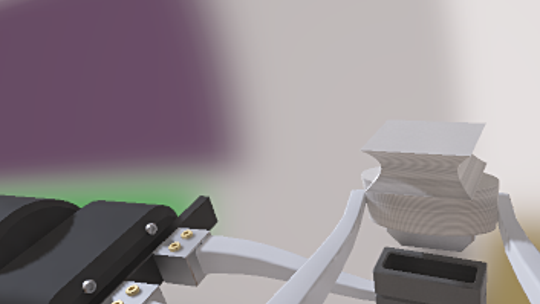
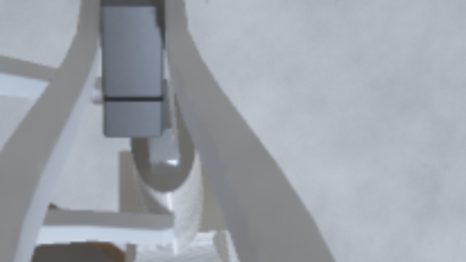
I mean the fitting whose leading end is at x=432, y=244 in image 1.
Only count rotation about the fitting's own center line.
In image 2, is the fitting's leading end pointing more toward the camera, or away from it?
toward
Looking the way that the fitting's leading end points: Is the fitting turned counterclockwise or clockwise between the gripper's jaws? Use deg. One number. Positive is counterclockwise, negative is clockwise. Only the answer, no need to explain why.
-15
